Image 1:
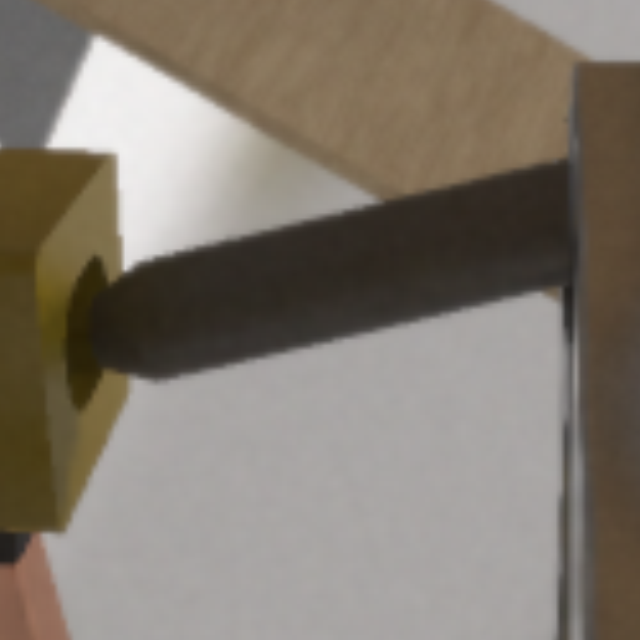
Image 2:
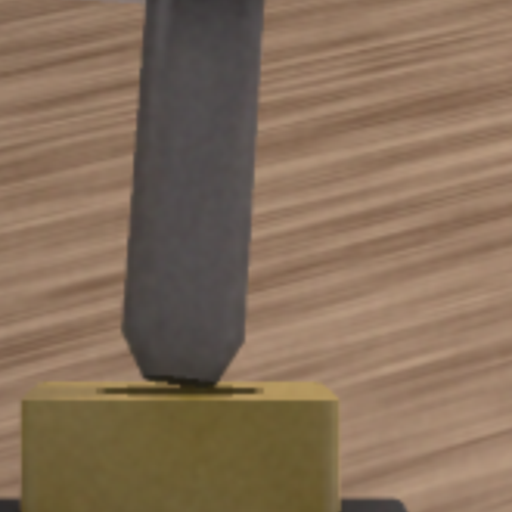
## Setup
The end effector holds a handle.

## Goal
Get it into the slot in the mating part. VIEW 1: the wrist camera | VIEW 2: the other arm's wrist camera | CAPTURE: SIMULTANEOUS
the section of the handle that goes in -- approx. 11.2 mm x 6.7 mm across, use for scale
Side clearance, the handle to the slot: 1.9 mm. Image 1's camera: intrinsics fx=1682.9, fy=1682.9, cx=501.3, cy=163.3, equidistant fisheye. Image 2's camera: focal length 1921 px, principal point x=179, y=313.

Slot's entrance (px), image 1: x=88, y=332
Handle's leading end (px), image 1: x=99, y=332
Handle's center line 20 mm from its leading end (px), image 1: x=348, y=272
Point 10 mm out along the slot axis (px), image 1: x=215, y=335
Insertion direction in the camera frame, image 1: [-1.00, -0.02, -0.01]
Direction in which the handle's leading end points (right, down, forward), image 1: [-0.97, 0.24, 0.00]
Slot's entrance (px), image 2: x=179, y=390
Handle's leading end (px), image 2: x=180, y=381
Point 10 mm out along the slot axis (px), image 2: x=179, y=277
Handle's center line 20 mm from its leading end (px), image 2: x=194, y=164
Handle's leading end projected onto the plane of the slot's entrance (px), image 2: x=180, y=390
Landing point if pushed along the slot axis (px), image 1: x=88, y=332
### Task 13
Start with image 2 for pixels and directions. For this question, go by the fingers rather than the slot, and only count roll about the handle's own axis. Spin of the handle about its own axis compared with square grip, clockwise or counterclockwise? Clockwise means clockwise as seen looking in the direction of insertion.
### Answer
Clockwise
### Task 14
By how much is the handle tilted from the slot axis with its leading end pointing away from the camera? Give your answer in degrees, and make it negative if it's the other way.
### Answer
-14
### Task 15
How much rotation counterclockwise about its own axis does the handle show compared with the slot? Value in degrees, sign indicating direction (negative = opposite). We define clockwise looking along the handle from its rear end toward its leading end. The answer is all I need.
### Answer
17
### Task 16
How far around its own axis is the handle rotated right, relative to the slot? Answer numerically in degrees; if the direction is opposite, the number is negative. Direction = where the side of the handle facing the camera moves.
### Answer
17
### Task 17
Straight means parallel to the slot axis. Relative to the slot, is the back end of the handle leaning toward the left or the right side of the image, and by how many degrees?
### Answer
Toward the right side, 4 degrees
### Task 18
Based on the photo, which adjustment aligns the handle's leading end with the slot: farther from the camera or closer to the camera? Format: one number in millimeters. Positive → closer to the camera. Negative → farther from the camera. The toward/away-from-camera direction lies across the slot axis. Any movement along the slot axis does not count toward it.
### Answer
0
